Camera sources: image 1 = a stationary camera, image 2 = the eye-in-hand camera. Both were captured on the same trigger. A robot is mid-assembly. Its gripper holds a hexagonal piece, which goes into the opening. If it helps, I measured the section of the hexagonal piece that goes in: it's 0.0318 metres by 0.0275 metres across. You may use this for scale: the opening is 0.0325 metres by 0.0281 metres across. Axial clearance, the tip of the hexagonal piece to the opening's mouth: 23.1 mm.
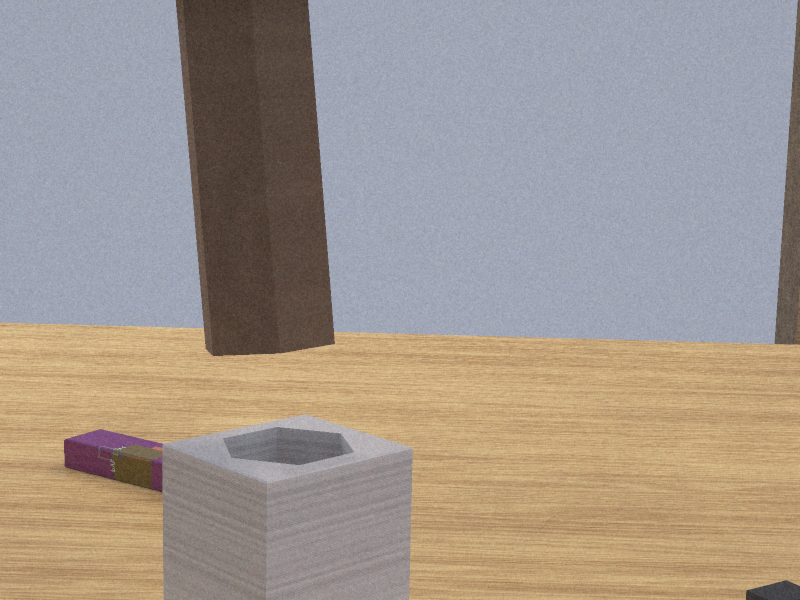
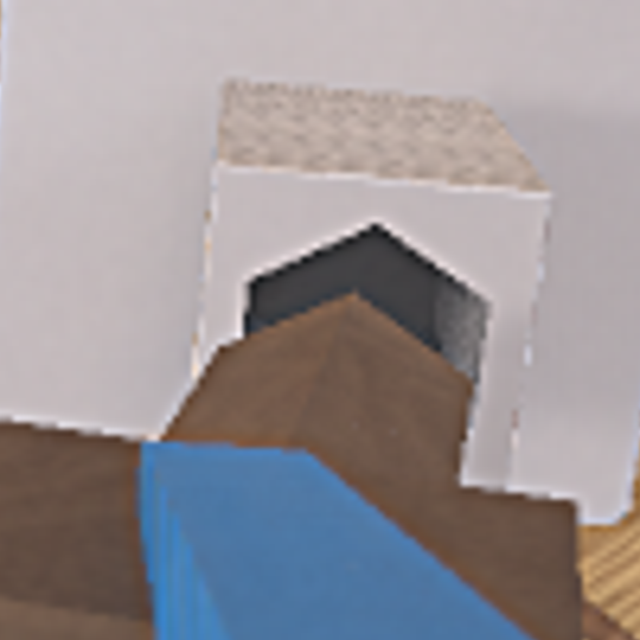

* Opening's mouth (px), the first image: (287, 445)
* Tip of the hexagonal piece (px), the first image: (269, 346)
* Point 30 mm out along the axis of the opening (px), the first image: (288, 317)
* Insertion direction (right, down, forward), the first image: [-0.02, 0.98, 0.19]
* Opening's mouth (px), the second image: (360, 357)
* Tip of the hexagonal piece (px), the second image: (335, 434)
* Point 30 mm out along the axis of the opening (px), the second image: (373, 430)
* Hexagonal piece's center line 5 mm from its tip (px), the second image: (331, 446)
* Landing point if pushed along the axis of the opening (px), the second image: (328, 378)
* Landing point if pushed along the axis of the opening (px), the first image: (268, 444)

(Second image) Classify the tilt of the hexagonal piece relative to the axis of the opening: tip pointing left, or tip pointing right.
Right

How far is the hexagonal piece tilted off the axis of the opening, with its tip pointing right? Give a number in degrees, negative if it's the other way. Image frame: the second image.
8

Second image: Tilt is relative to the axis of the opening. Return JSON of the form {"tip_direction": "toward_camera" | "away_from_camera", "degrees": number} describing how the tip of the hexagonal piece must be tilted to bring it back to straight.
{"tip_direction": "toward_camera", "degrees": 2}

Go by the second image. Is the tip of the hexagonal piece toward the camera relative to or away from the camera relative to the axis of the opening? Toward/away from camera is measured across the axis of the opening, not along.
Away

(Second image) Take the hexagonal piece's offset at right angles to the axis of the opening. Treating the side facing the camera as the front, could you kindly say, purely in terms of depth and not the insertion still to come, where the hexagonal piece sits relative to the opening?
Behind it

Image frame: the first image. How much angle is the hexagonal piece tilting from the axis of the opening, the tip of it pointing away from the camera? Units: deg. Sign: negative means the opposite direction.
-6

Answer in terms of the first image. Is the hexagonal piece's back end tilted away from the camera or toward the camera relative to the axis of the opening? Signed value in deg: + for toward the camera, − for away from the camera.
-6

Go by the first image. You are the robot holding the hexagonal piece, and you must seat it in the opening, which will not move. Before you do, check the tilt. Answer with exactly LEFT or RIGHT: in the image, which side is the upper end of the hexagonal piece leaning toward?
LEFT

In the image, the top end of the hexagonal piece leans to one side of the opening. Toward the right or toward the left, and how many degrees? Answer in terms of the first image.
Toward the left, 5°
